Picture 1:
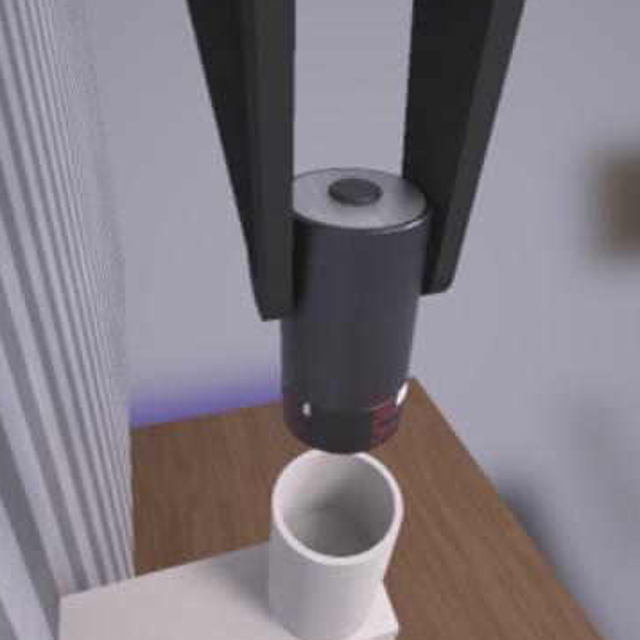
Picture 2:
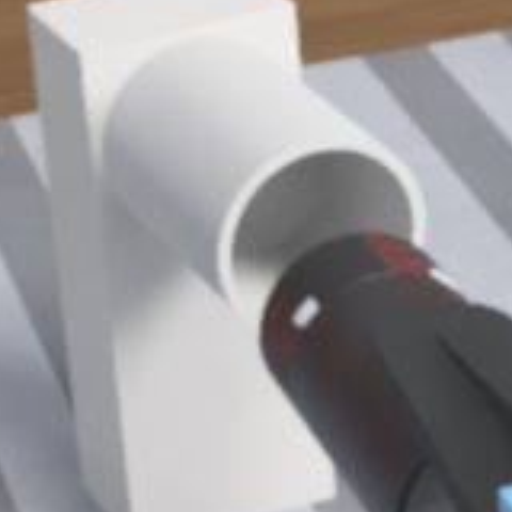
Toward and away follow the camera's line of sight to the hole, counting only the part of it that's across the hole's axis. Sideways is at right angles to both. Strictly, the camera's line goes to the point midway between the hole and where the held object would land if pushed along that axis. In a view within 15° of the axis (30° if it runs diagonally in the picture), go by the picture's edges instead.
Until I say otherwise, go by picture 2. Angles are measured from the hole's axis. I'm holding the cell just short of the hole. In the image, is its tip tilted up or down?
Up
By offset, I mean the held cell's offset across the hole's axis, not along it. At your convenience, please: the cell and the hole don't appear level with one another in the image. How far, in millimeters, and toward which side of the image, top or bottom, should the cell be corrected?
Toward the top, 5 mm
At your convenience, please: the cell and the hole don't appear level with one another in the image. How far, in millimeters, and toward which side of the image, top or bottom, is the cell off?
Toward the bottom, 5 mm
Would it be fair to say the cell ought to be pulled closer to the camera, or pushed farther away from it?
pushed
